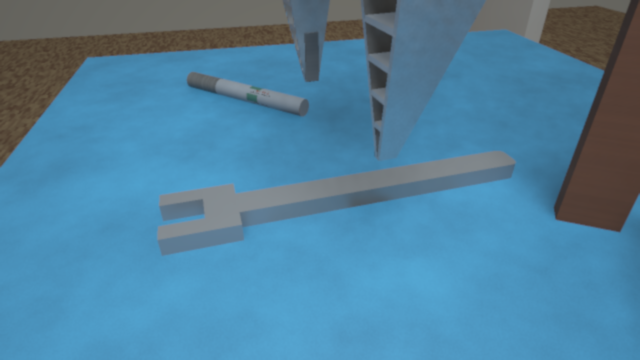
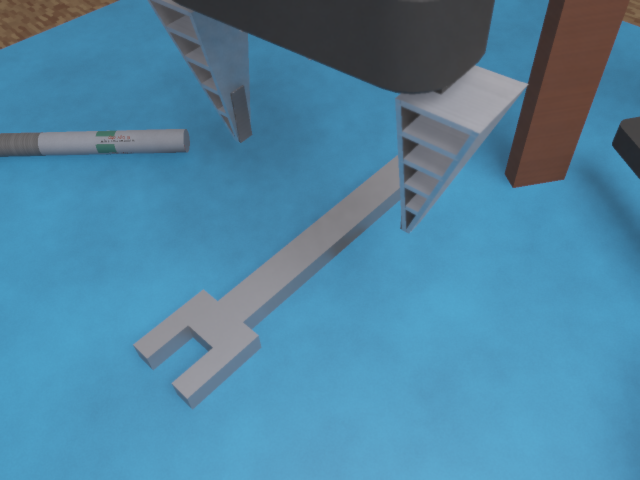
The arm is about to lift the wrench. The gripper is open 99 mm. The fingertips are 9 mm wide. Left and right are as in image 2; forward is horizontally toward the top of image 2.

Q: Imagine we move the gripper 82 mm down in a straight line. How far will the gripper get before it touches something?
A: About 67 mm
